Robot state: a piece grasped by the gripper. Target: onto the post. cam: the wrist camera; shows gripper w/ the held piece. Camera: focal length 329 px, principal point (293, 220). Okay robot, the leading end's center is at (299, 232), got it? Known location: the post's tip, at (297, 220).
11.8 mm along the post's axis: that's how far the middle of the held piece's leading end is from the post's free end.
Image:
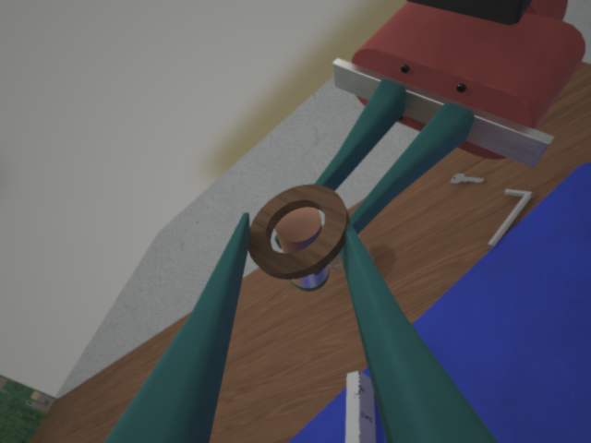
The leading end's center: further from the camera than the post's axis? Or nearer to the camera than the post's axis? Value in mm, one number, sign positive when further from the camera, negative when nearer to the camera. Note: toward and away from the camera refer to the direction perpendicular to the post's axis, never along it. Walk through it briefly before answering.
Leading end at (299, 232), post at (297, 220)
Gap along the axis ≈ 11.8 mm
Pushed straight on, it lands at (302, 246)
Its miss has a component of 25.6 px nearer to the camera
Scale that way ≈ 1.94 px/mm
Offset = 25.6 / 1.94 = 13.2 mm
=> -13.2
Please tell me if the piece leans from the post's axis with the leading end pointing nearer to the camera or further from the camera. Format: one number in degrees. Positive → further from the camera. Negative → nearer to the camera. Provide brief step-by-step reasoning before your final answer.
Leading end at (299, 232)
10 mm back along its center line: (289, 217)
If it were straight, that would be at (296, 218)
The difference has a component of 3.3 px further from the camera
At about 2.19 px/mm, that's 3.3 / 2.19 = 1.5 mm
Its rear end leans asin(1.5 / 10) = 9° that way, so its leading end points nearer to the camera
=> -9
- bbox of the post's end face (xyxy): [274, 201, 321, 241]
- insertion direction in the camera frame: [0.13, 0.53, 0.83]
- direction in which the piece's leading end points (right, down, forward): [0.40, 0.57, 0.71]
